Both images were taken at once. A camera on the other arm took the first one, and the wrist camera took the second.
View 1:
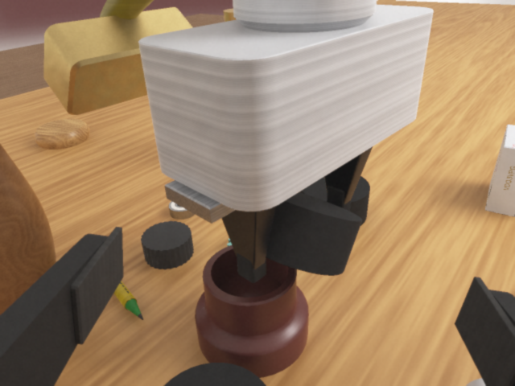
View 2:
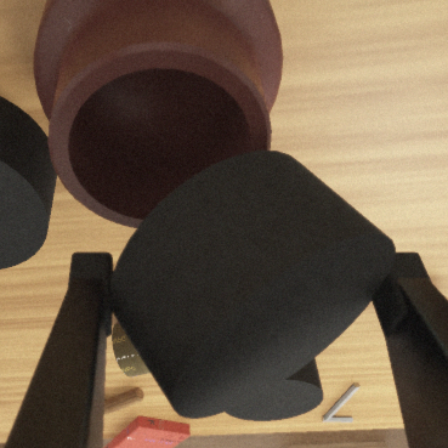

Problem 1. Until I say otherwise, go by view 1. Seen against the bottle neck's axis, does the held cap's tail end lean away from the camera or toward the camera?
Away

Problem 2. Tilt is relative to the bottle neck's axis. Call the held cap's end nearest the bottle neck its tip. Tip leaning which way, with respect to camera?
Toward the camera.

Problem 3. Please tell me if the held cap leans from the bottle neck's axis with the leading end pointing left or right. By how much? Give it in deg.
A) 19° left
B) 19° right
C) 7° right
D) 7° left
A

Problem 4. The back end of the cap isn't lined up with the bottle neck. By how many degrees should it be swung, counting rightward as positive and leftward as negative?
-19°

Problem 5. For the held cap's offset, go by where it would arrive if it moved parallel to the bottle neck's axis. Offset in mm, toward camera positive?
2.3 mm

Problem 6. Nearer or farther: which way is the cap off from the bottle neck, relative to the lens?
Nearer

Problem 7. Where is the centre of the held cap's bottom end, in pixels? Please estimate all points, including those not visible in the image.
x=291, y=251

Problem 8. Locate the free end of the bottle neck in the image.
x=249, y=269

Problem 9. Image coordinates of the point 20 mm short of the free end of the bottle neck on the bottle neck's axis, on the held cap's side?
x=247, y=235

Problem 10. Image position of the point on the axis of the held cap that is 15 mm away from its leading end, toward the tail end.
x=301, y=220

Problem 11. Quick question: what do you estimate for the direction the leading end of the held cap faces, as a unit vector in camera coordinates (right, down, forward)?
[-0.30, 0.94, 0.14]

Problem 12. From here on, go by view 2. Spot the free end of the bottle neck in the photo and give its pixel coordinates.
x=159, y=156

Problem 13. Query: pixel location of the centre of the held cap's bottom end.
x=212, y=253

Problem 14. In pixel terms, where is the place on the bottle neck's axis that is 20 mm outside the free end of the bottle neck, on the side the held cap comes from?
x=161, y=227

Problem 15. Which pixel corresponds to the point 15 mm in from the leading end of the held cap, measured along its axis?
x=255, y=302

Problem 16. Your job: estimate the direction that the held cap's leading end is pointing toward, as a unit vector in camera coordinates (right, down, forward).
[-0.49, -0.69, 0.53]

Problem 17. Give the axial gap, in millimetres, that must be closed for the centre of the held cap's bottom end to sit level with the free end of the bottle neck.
12.2 mm

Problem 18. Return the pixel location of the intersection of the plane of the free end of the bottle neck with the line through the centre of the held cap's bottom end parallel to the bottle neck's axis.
x=208, y=212

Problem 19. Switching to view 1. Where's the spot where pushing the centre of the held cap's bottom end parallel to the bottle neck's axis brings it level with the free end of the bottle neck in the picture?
x=290, y=271
